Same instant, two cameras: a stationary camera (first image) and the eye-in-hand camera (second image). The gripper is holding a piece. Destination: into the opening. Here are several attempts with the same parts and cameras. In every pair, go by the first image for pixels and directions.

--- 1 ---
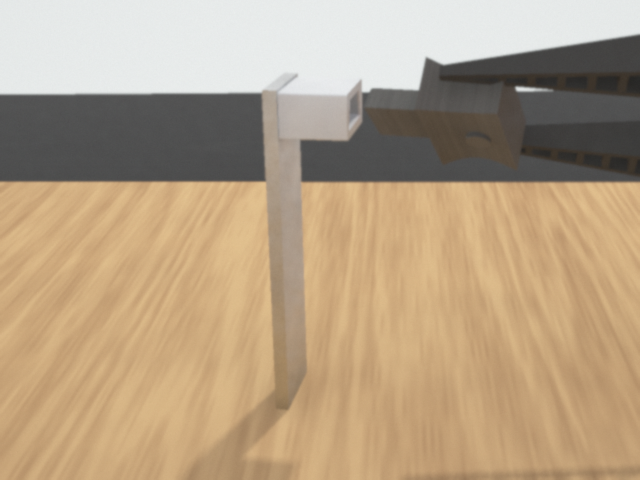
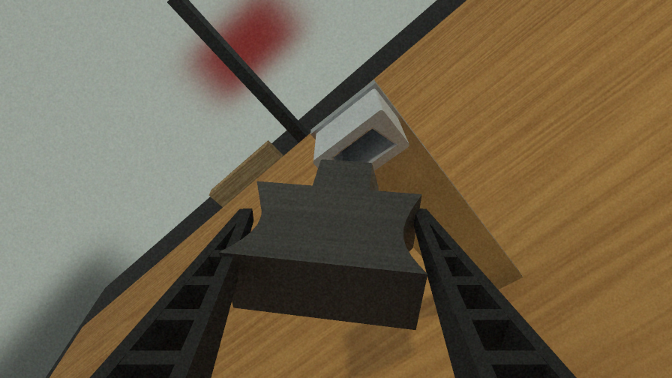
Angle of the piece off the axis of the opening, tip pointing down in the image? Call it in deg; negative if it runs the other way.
-2
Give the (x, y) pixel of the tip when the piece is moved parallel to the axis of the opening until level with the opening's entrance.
(351, 109)
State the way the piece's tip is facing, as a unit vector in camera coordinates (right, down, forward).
[-0.92, -0.10, 0.37]

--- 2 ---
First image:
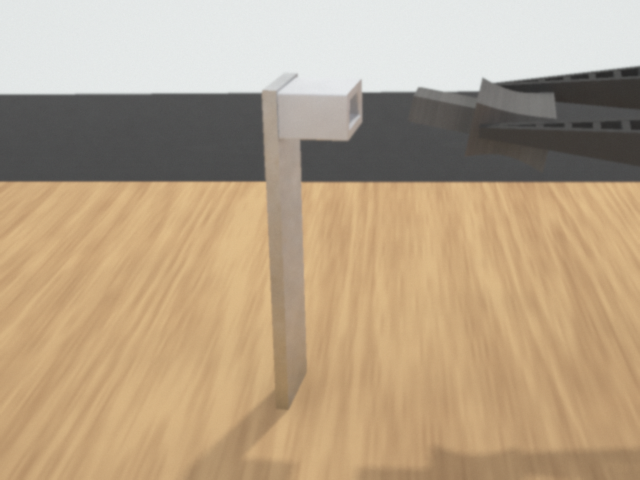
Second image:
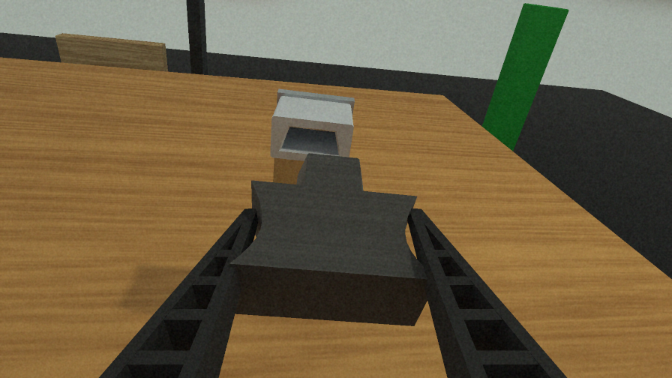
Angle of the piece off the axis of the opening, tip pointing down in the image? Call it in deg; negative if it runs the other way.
-10
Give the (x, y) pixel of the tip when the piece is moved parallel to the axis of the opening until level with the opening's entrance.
(358, 101)
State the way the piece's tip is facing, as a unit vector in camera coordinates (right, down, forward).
[-0.97, -0.22, 0.12]

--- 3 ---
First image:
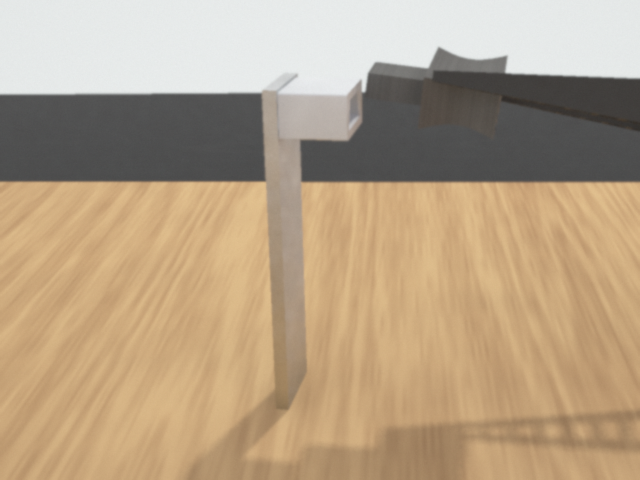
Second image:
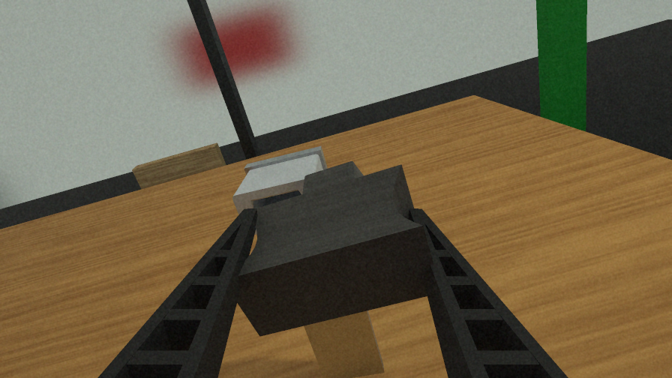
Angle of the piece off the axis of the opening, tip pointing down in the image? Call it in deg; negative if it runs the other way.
-6
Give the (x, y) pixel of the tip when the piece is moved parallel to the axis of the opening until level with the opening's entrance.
(364, 78)
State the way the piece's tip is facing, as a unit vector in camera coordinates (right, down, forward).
[-0.97, -0.16, 0.17]

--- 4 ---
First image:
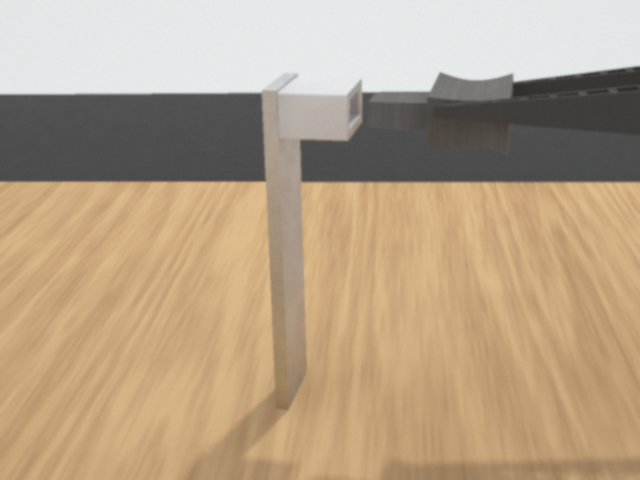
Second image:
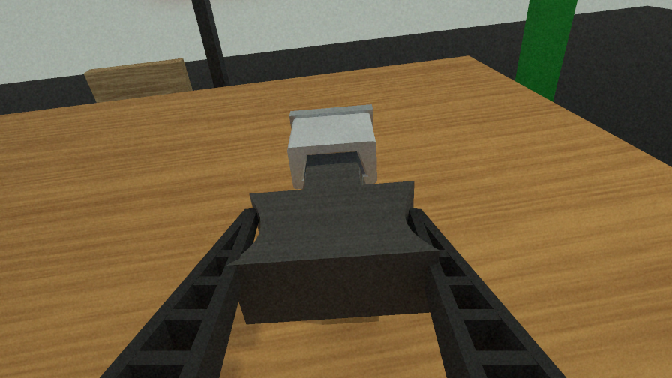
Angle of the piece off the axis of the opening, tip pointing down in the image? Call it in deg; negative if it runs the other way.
0
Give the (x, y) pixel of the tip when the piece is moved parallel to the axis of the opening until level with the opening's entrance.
(354, 108)
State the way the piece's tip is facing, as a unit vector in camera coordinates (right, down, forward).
[-0.98, -0.05, 0.20]

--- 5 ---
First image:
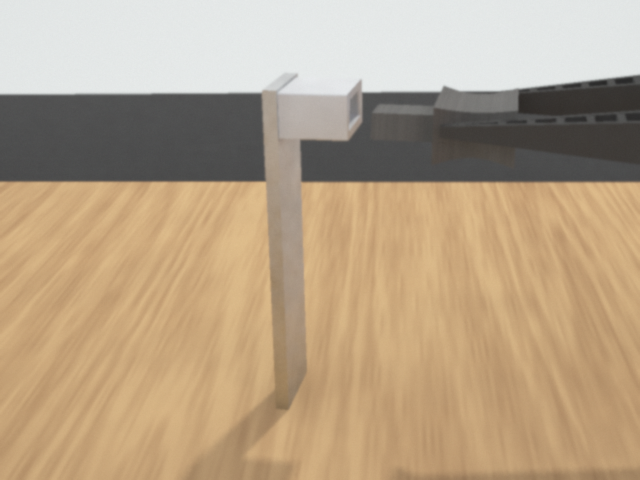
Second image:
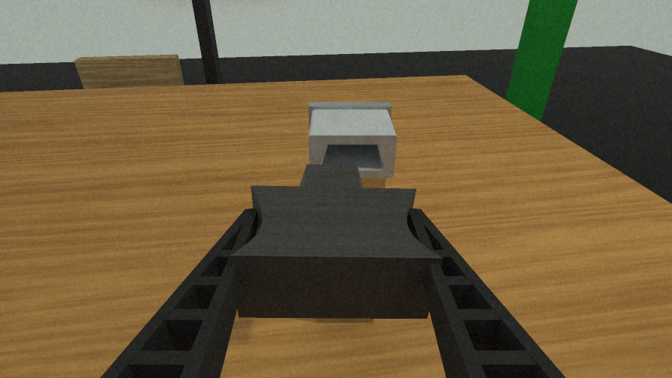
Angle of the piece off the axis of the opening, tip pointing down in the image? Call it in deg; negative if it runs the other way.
-1
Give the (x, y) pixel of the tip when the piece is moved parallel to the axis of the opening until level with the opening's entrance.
(351, 120)
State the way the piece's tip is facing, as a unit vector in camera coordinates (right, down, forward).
[-0.98, -0.06, 0.18]
